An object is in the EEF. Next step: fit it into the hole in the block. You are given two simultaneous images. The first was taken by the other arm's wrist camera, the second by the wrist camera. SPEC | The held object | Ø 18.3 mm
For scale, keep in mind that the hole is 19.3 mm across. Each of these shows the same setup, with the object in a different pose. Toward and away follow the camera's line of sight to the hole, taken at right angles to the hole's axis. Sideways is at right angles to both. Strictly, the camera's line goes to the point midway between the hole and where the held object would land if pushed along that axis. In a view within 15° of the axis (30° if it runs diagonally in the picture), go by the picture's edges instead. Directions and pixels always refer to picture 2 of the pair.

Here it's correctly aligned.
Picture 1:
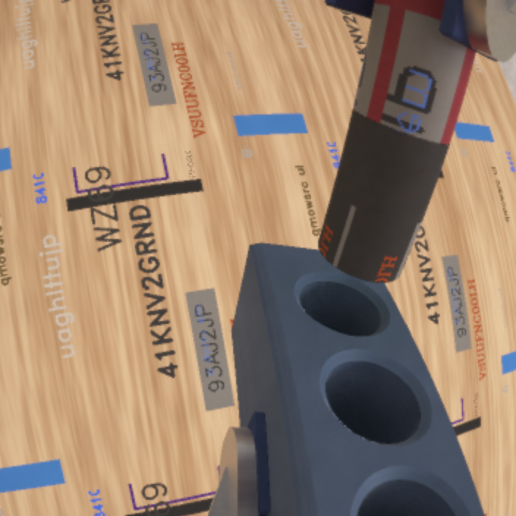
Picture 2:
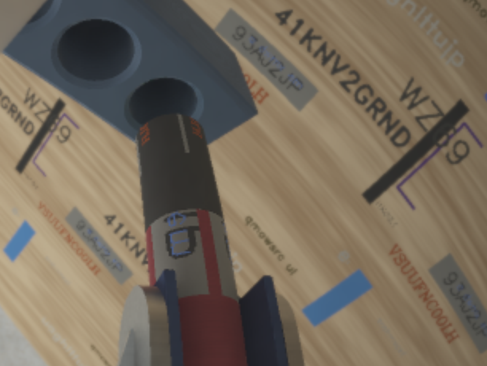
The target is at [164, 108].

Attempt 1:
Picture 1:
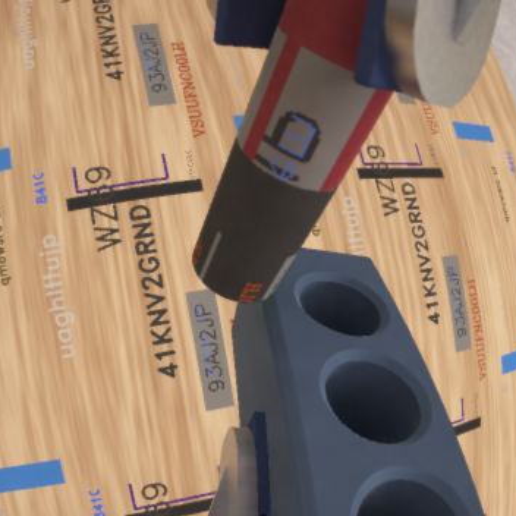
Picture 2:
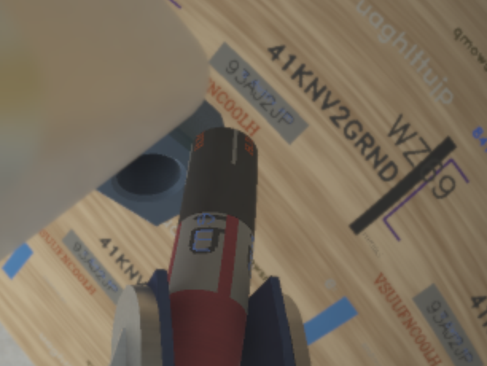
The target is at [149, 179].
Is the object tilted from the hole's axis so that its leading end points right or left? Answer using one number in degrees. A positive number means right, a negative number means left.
15
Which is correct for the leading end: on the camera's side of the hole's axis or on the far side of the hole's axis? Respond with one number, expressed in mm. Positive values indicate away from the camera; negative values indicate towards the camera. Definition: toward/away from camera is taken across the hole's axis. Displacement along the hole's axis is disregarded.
-10.9
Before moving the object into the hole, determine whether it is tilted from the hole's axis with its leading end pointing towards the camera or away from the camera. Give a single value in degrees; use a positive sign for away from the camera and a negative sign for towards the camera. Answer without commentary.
8
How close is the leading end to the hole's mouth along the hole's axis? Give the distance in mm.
4.4 mm

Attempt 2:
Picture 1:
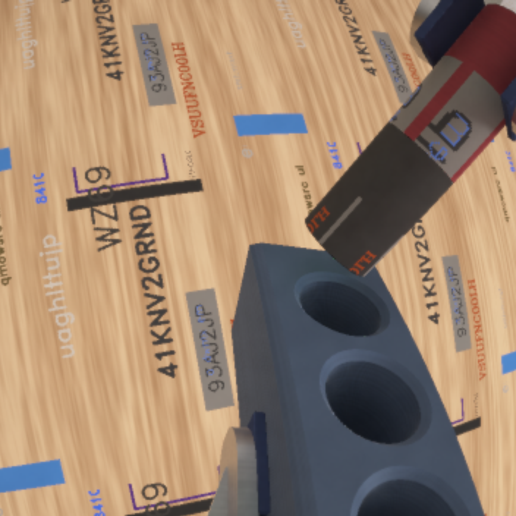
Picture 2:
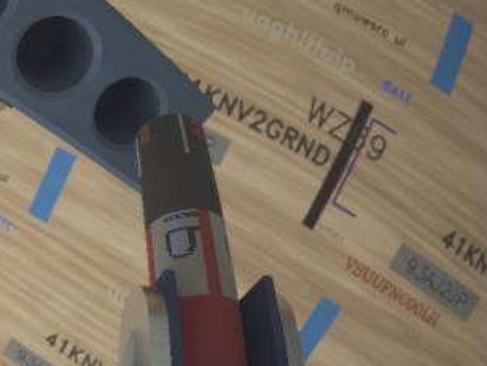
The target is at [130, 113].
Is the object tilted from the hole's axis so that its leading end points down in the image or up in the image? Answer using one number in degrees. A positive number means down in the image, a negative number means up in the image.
-27
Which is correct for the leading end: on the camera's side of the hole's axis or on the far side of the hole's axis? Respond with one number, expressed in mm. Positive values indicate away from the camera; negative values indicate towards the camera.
8.9
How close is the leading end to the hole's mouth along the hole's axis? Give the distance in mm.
8.0 mm

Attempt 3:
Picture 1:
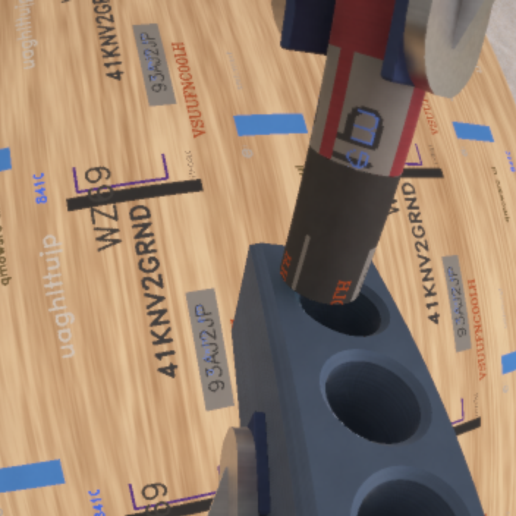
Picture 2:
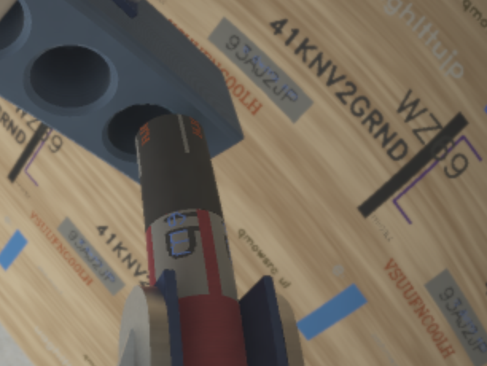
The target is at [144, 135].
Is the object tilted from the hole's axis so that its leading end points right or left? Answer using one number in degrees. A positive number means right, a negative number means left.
0
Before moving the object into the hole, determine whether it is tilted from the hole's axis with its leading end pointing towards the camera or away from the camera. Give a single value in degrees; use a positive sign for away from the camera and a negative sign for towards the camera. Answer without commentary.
0
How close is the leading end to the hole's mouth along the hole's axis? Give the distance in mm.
2.3 mm

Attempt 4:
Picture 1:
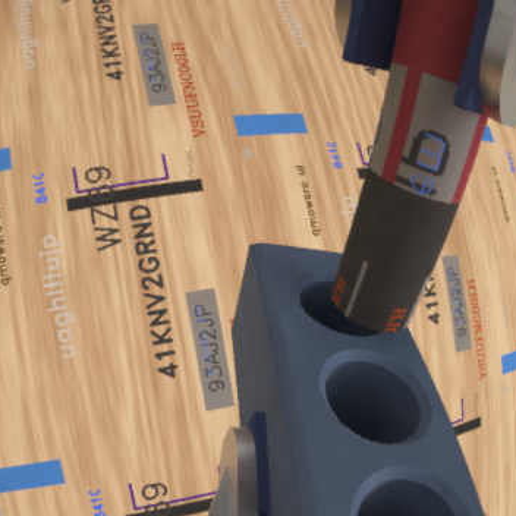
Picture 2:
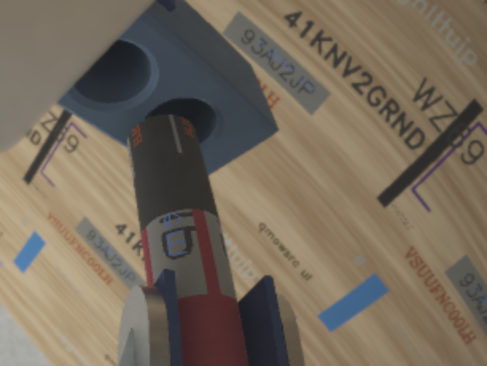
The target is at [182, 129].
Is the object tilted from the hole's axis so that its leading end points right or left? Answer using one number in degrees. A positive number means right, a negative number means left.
-1
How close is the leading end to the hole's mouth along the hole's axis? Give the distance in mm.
2.5 mm

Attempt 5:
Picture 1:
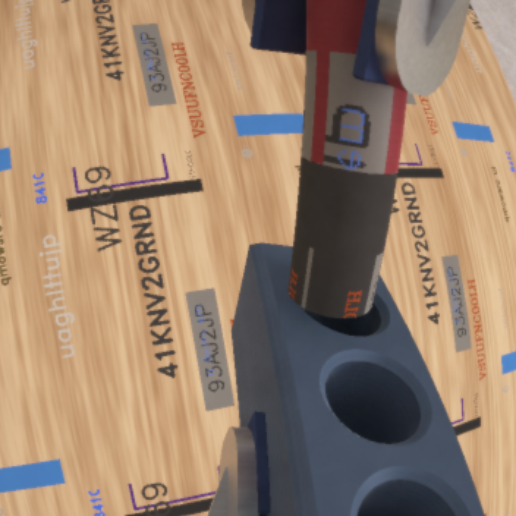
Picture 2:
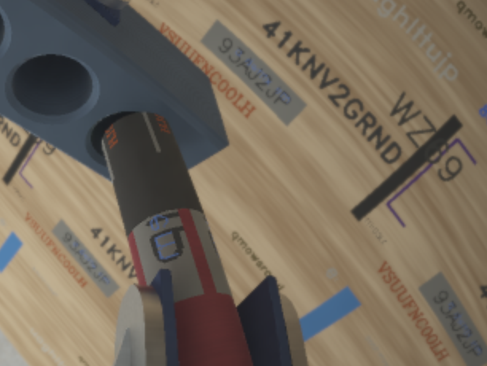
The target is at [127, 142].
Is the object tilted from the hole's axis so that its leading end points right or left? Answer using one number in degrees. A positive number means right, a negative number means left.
-9
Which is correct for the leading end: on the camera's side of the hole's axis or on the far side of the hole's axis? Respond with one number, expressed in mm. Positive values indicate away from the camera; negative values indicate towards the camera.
-3.6
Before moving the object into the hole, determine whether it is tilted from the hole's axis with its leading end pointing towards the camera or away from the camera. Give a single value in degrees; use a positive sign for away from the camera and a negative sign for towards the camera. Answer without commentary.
-3
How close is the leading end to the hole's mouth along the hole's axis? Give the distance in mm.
1.9 mm
